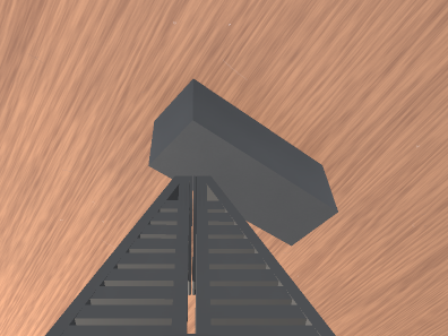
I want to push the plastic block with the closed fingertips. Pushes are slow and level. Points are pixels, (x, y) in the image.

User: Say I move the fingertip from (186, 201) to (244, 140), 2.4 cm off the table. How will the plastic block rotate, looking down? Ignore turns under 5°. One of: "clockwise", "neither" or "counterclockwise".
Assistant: clockwise
